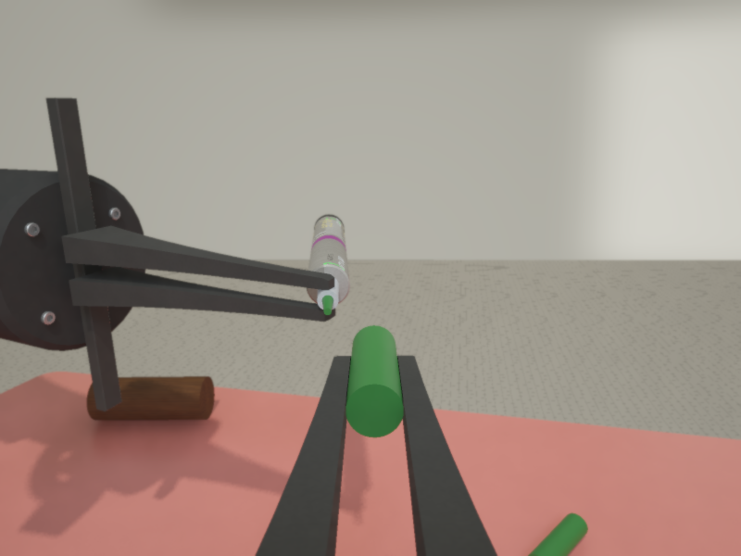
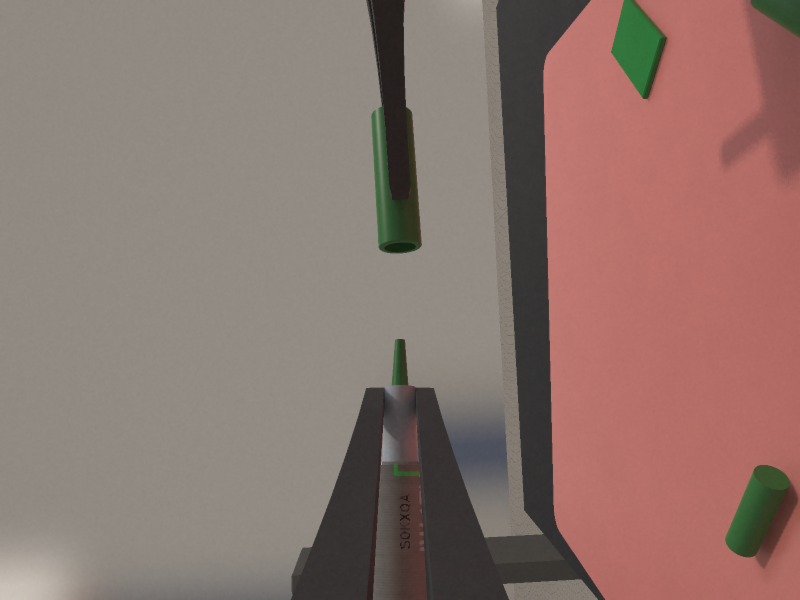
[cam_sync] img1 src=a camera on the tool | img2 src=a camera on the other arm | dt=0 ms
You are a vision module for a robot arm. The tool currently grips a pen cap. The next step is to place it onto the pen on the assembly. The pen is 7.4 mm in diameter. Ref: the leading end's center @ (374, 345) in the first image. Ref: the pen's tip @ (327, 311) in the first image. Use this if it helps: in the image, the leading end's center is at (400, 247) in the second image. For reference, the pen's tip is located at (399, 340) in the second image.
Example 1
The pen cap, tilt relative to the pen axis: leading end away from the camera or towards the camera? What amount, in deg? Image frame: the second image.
away, 4°
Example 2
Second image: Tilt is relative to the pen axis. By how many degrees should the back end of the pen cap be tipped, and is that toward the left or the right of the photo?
4°, toward the right.
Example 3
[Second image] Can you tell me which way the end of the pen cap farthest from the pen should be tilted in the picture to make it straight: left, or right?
Right
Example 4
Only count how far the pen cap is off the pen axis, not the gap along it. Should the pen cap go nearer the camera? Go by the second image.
Yes
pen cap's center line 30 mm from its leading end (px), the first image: (374, 396)
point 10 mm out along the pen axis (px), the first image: (327, 323)
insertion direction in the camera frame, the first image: [-0.07, -0.28, 0.96]
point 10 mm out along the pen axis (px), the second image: (399, 296)
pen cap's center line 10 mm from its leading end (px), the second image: (397, 209)
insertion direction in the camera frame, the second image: [0.00, 0.96, -0.28]
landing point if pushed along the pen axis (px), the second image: (400, 350)
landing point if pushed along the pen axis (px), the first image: (367, 310)
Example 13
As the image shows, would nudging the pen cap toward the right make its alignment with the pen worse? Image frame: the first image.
Yes
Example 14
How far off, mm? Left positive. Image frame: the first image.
-11.8 mm
